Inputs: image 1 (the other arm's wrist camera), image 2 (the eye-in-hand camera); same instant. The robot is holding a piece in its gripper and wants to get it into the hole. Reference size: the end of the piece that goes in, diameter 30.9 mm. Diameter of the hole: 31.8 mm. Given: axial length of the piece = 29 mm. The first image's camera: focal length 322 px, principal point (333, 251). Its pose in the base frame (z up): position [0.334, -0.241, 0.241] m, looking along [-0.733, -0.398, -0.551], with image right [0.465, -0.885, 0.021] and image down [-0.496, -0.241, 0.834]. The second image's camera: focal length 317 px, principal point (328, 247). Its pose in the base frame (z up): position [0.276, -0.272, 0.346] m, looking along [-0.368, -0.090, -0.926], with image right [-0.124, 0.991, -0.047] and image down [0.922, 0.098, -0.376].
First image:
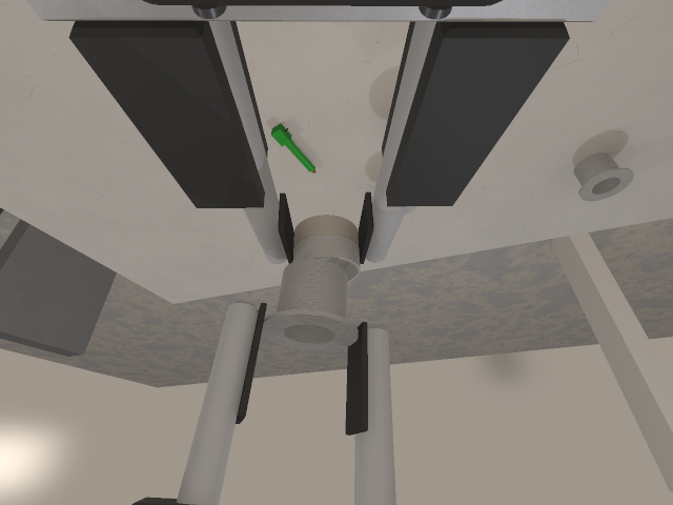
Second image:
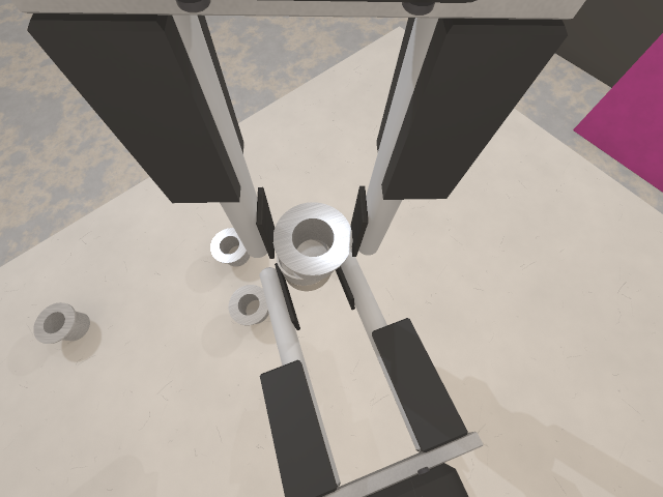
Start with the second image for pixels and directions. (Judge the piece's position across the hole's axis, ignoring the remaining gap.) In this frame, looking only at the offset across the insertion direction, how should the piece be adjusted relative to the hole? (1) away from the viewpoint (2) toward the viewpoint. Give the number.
1
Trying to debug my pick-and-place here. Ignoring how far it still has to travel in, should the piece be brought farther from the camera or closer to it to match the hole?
Farther
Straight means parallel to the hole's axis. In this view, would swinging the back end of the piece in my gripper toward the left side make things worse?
No
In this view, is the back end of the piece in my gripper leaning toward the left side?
No
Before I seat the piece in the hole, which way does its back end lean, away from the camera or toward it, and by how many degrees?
Toward the camera, by 6 degrees.
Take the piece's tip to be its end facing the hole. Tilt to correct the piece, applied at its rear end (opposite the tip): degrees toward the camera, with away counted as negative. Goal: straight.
-6°
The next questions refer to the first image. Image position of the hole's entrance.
(326, 272)
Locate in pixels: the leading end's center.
(315, 277)
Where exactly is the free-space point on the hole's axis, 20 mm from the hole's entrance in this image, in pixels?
(327, 310)
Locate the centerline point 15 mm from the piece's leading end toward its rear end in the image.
(312, 305)
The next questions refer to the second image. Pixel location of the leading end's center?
(313, 256)
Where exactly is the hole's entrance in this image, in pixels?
(302, 253)
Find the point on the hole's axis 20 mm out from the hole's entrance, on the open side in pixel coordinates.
(297, 238)
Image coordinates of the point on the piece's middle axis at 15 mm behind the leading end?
(313, 246)
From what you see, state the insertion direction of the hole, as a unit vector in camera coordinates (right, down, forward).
[0.07, 0.44, 0.89]
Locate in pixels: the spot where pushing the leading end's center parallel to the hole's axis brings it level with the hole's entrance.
(314, 259)
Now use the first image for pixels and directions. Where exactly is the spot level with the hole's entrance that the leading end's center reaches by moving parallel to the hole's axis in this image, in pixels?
(315, 267)
